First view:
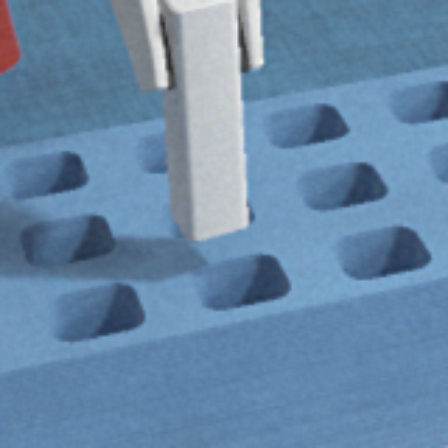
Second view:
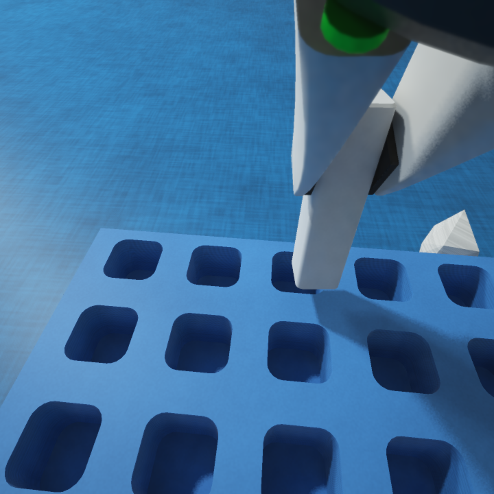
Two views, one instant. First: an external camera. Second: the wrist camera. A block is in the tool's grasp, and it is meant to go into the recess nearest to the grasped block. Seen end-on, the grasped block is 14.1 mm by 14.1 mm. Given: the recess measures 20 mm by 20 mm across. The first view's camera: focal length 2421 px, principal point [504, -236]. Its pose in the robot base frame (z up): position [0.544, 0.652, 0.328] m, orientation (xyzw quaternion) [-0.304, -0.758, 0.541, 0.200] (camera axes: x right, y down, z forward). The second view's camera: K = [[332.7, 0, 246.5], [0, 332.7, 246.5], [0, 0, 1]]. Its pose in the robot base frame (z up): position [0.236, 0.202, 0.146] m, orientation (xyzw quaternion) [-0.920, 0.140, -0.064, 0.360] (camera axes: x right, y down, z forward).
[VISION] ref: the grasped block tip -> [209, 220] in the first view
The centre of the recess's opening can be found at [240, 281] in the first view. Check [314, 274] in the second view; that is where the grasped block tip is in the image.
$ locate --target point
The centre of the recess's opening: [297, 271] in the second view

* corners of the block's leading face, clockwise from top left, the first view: [171, 212], [226, 197], [247, 228], [191, 243]
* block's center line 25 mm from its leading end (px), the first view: [203, 123]
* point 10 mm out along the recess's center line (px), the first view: [237, 241]
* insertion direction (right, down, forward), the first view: [0.03, 0.94, 0.33]
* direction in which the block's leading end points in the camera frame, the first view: [0.00, 0.91, 0.42]
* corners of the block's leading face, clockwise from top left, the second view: [292, 261], [329, 261], [337, 289], [297, 288]
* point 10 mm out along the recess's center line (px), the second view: [301, 254]
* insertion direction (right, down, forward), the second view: [-0.02, 0.68, 0.73]
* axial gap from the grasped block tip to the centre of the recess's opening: 10.9 mm
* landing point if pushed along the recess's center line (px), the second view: [309, 293]
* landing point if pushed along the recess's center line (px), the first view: [212, 263]
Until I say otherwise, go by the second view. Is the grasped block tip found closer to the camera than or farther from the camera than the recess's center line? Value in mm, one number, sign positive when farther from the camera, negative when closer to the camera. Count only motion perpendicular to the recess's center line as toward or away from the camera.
-8.6
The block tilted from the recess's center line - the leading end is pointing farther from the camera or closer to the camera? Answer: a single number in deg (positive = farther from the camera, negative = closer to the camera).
-5
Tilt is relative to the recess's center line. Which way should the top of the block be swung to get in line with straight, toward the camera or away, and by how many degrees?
Toward the camera, 5°
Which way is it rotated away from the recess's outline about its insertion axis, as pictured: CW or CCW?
CCW
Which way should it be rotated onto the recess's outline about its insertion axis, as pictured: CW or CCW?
CW
